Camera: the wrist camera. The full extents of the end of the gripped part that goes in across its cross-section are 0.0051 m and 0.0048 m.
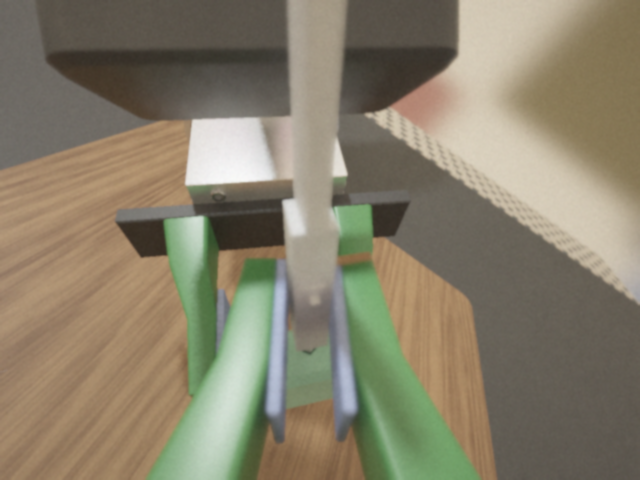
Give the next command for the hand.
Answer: It's lined up and straight, so guide it straight in.
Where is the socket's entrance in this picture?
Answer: (307, 344)
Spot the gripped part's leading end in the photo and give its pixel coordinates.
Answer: (307, 342)
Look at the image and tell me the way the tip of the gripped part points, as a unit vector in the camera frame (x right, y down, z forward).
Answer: [-0.02, 0.70, 0.71]
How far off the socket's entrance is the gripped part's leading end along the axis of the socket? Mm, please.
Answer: 1 mm
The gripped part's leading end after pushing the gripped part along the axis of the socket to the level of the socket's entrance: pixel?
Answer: (307, 344)
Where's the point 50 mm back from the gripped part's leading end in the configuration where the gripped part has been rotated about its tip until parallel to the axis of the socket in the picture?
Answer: (310, 180)
